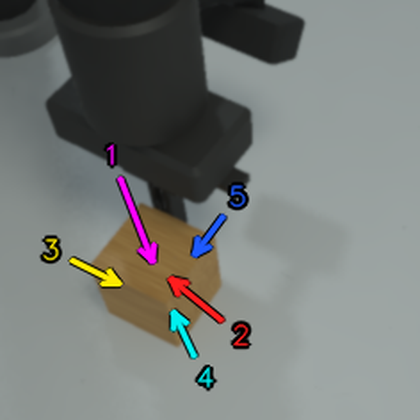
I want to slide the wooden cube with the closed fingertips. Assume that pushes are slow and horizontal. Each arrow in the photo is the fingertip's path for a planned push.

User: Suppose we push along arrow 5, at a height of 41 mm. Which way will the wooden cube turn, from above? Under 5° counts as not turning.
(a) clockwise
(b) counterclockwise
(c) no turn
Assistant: a
